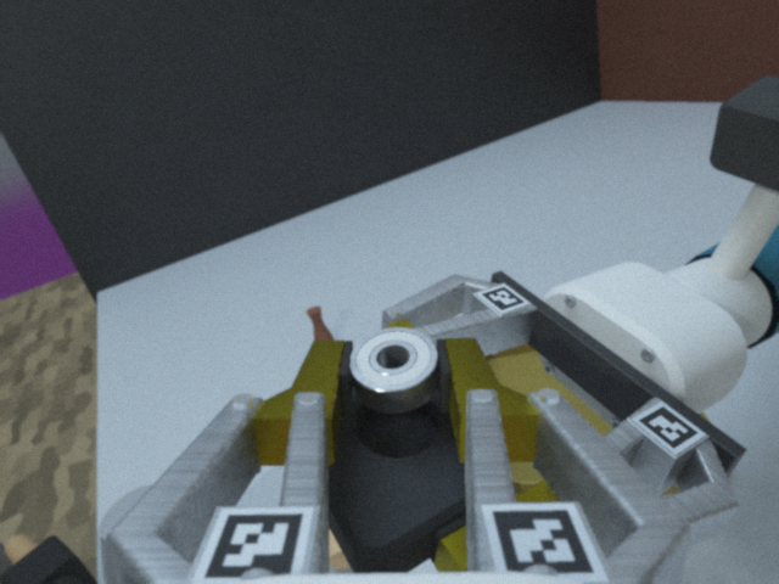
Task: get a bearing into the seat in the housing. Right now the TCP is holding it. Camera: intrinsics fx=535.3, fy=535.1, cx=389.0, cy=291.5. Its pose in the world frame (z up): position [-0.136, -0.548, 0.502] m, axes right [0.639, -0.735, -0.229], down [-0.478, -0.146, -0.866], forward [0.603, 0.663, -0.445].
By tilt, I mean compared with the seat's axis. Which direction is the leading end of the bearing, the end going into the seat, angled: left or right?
right
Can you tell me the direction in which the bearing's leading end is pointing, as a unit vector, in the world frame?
[0.07, 0.20, -0.98]
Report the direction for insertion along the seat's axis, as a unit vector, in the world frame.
[0.00, 0.27, -0.96]
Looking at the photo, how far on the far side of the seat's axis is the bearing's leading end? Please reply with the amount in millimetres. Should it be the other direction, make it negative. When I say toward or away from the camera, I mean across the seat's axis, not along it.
4.8
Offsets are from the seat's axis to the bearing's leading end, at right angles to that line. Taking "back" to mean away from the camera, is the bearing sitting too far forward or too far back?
too far back
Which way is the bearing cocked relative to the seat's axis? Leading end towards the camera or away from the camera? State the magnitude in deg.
away, 0.3°
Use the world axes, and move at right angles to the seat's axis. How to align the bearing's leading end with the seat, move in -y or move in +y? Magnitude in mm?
-y, 3.0 mm
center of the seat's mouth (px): [397, 421]
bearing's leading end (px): [396, 378]
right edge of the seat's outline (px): [441, 420]
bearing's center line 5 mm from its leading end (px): [394, 366]
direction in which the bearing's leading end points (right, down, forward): [0.12, 0.78, 0.61]
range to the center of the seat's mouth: 15.9 cm
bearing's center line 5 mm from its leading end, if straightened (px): [396, 366]
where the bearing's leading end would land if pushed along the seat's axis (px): [397, 408]
